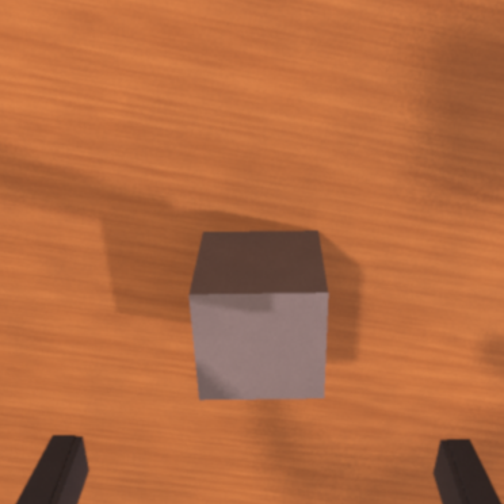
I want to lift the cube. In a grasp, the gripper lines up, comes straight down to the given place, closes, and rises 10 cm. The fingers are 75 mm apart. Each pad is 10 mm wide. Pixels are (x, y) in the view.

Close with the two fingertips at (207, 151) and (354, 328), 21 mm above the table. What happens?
It slips out as the fingers close.
